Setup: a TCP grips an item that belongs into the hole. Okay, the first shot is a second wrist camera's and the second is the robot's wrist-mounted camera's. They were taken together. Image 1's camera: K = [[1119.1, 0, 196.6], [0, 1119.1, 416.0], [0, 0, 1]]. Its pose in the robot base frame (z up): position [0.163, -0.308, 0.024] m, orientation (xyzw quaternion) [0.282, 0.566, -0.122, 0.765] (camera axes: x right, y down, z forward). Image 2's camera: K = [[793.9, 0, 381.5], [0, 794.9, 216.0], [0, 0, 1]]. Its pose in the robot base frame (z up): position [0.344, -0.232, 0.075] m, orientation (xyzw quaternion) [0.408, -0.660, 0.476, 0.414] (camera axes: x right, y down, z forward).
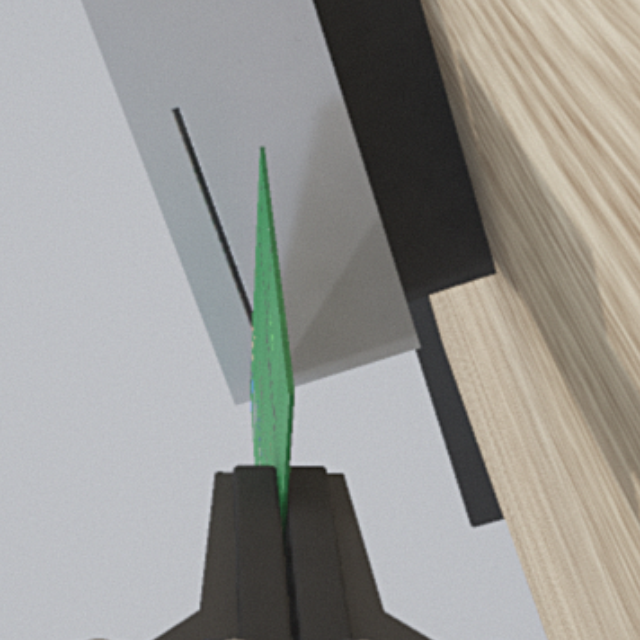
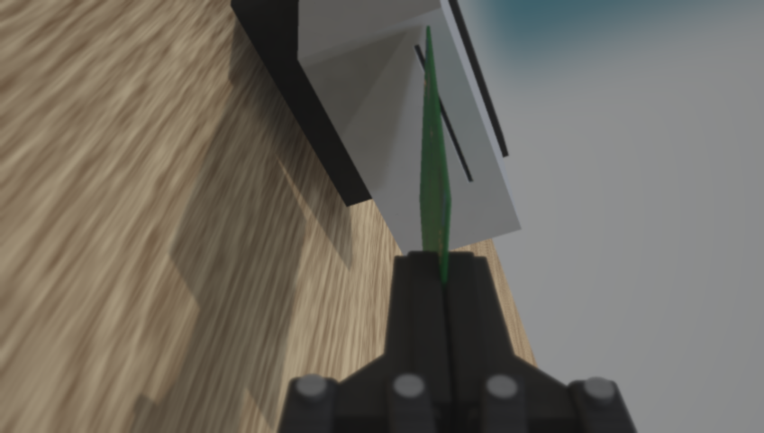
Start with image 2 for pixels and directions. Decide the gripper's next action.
Swing the item's back end 12° away from the viewer, pivoting on its tip. Turn it 21° anticlockwise, as seen from its back end. Move the item 6.0 mm to the right and 7.3 mm away from the viewer. Then slide it straight in.
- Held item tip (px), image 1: (256, 276)
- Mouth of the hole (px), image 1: (222, 237)
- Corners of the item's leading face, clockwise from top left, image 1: (259, 152), (264, 153), (254, 384), (250, 384)
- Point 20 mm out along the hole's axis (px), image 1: (216, 262)
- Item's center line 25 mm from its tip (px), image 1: (261, 338)
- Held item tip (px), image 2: (424, 117)
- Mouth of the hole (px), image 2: (445, 119)
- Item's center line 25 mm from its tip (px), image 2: (427, 162)
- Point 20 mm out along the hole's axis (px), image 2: (454, 164)
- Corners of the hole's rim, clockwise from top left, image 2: (414, 49), (419, 47), (472, 179), (468, 180)
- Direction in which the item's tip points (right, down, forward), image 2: [0.01, -0.55, 0.83]
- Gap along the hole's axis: 6.8 mm
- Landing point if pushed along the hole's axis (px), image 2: (421, 103)
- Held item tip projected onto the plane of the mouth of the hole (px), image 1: (257, 267)

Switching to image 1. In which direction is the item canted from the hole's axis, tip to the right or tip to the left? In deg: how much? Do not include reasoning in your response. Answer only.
4° left

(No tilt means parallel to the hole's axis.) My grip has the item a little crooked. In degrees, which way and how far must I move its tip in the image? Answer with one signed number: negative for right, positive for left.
-4°
